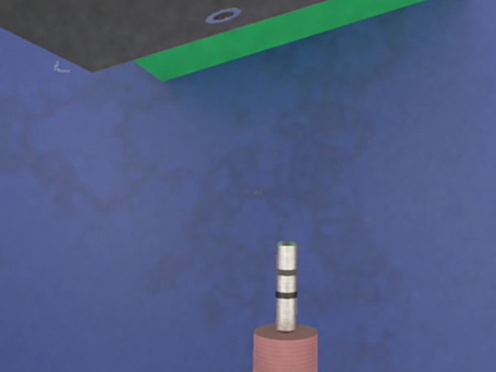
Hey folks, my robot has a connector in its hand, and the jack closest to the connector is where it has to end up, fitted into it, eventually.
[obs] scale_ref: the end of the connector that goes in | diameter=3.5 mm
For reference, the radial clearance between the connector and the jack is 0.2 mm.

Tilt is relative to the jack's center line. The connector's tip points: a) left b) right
b
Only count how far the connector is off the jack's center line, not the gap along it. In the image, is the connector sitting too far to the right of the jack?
No
